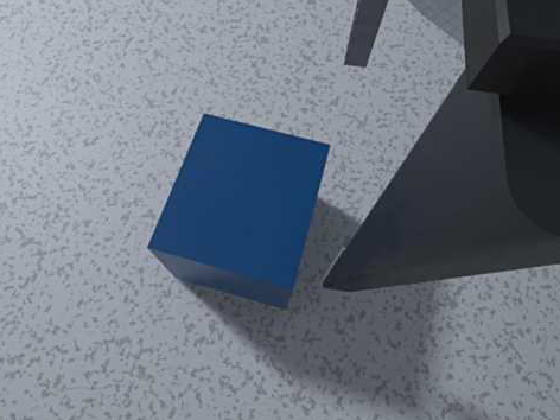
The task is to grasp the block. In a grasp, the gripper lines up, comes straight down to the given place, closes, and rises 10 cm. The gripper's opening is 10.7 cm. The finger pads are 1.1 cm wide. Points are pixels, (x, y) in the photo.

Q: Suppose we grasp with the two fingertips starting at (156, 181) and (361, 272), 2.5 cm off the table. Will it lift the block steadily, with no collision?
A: Yes
